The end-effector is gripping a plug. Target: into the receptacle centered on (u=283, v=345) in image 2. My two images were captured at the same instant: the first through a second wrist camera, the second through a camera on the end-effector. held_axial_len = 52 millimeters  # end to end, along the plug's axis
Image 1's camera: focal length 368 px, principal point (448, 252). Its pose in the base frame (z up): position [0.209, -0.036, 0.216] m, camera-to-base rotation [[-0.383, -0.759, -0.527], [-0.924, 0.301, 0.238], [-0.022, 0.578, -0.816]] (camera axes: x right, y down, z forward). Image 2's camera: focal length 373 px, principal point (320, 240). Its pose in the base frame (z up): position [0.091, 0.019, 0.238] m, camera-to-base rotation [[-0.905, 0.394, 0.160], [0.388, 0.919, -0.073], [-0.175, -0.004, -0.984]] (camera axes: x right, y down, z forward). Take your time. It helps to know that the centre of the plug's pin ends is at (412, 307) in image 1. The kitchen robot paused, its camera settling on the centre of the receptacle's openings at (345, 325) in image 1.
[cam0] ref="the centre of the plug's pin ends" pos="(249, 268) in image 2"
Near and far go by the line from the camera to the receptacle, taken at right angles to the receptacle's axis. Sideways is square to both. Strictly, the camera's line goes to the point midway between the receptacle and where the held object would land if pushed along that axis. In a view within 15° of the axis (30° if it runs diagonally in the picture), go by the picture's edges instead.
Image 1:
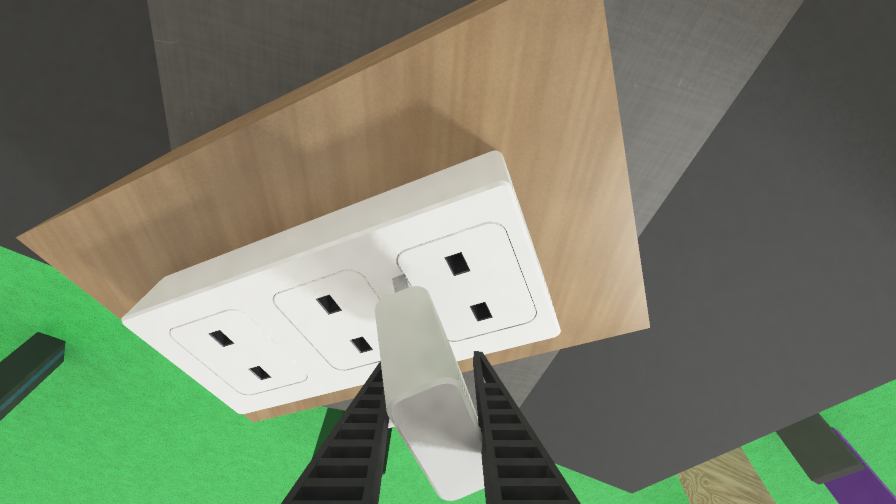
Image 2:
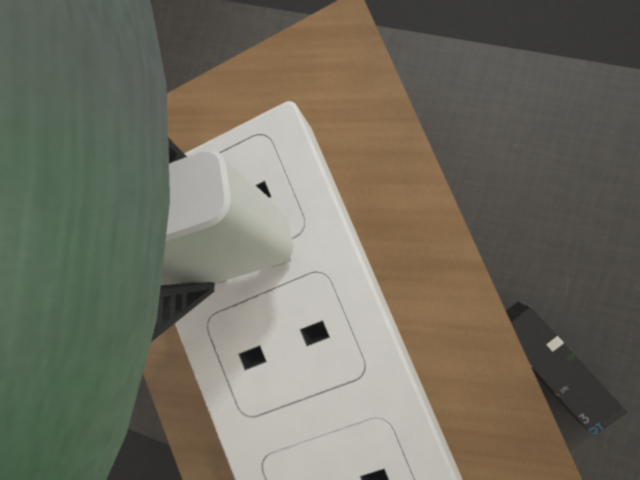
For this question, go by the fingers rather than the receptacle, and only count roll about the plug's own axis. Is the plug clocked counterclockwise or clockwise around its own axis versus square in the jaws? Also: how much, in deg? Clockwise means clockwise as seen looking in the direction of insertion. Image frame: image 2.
Counterclockwise, 18°
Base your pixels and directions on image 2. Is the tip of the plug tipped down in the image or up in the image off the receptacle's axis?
Down
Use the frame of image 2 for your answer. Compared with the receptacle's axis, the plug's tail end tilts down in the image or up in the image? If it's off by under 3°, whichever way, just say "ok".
Up
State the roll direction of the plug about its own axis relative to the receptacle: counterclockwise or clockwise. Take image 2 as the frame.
Clockwise
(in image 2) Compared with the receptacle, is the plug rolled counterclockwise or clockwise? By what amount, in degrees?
Clockwise, 7°
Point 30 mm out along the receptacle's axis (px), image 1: (320, 402)
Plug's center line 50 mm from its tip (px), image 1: (447, 441)
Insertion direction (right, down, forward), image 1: [0.02, -0.58, 0.82]
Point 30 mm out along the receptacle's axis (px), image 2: (248, 380)
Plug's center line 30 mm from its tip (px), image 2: (193, 243)
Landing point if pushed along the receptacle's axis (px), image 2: (250, 267)
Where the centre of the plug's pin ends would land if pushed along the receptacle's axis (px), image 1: (412, 305)
